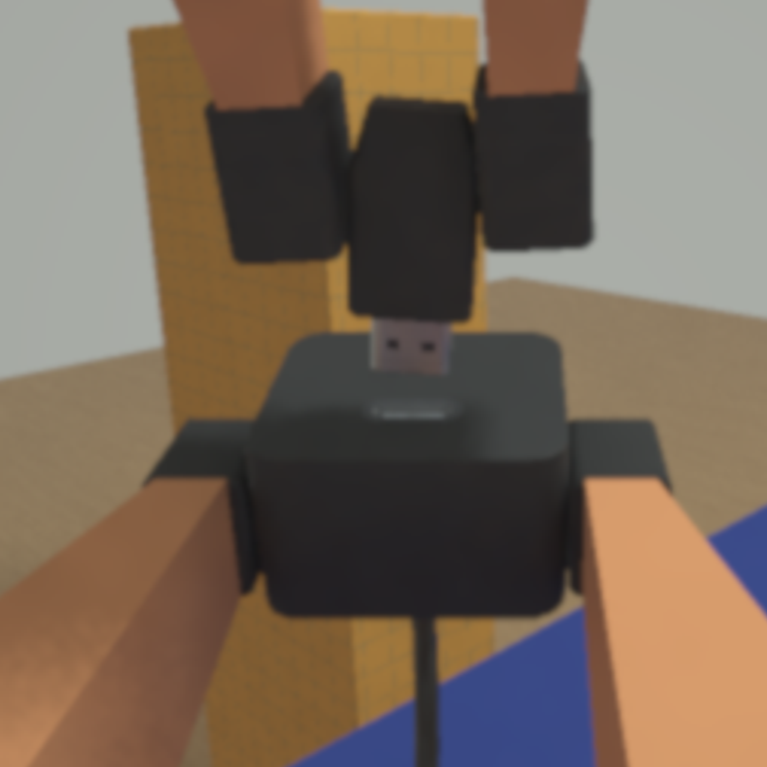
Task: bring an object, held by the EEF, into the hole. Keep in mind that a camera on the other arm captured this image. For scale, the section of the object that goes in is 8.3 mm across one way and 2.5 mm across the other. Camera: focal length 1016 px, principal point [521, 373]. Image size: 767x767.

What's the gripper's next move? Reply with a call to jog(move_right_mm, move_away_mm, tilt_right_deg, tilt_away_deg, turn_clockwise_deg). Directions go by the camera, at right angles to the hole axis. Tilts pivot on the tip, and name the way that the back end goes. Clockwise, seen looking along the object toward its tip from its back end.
jog(0.0, 0.2, -4, -1, 0)
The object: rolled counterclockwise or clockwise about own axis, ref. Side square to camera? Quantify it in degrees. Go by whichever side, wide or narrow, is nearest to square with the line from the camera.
Clockwise, 5°
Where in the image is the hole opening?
[412, 410]
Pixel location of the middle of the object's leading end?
[410, 369]
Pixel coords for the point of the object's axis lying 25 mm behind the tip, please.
[418, 130]
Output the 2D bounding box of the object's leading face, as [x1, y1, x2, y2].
[371, 363, 449, 376]
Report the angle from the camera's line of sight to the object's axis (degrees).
65°
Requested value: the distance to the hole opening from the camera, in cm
11.0 cm
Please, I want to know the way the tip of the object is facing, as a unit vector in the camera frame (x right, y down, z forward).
[-0.07, 0.91, 0.41]
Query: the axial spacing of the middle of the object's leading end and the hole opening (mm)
5.0 mm
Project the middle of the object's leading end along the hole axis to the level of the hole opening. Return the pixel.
[412, 411]
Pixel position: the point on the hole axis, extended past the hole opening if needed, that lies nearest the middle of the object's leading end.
[410, 369]
